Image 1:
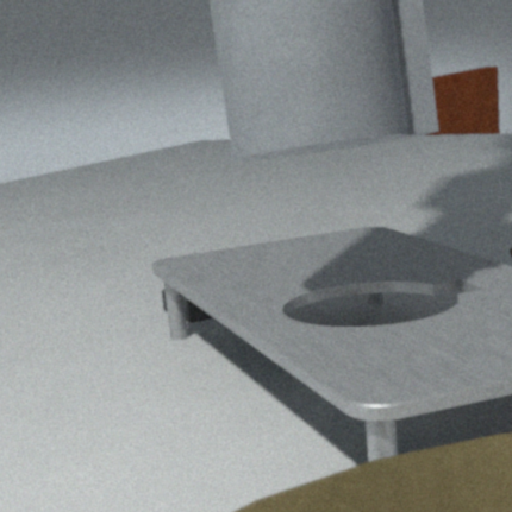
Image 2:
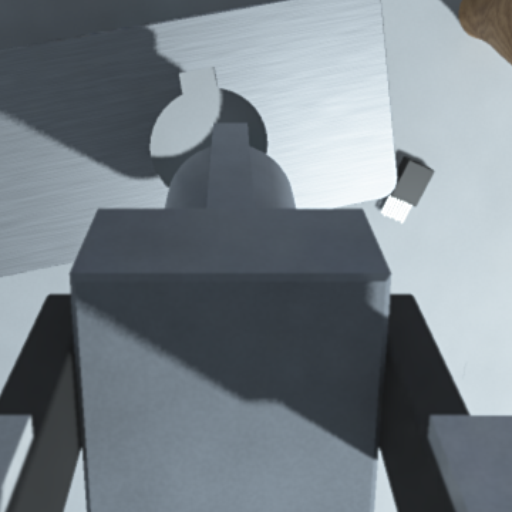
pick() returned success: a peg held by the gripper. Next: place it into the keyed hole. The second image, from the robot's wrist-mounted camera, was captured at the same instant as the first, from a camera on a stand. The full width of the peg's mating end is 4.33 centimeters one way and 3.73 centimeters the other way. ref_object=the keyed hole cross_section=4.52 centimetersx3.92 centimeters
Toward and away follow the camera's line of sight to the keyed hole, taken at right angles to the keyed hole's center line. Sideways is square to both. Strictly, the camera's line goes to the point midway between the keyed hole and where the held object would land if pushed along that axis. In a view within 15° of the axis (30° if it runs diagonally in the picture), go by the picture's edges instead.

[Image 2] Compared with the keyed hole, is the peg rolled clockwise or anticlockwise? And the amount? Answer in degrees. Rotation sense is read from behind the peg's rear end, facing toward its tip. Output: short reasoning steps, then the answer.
Across its tip, its midline runs from [167, 205] to [293, 205]
Matched to the keyed hole, that would run from [168, 214] to [292, 196]
So it's rolled about 9° clockwise
Final answer: Clockwise, 9°
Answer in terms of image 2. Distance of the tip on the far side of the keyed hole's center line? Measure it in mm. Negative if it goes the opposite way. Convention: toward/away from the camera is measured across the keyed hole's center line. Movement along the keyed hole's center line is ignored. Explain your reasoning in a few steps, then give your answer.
Image 2: tip at [230, 205], keyed hole at [209, 146]
Image 1: tip at [320, 148], keyed hole at [370, 302]
Let g be the gap along the axis, d the offset away from image 2's camera, and s the offset to the right in image 2
s ≈ -3.3 mm
In image 2 it looks 17.8 mm out along the axis: 0.28 g + 0.96 d + 0.02 s = 17.8
In image 1 it looks 33.2 mm out along the axis: 0.97 g - 0.17 d - 0.18 s = 33.2
Solving: g = 35.1 mm, d = 8.4 mm
Final answer: +8.4
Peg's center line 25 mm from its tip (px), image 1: [303, 27]
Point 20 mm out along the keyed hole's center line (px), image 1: [364, 213]
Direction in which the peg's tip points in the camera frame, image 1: [0.14, 0.98, 0.12]
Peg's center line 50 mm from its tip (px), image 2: [230, 277]
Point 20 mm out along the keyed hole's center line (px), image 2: [219, 162]
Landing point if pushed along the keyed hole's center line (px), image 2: [212, 172]
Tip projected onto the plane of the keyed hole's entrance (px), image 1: [332, 308]
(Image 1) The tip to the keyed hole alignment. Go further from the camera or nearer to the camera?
Further
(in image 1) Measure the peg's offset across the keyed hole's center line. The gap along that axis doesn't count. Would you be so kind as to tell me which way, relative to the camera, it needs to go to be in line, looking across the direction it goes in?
Away from the camera
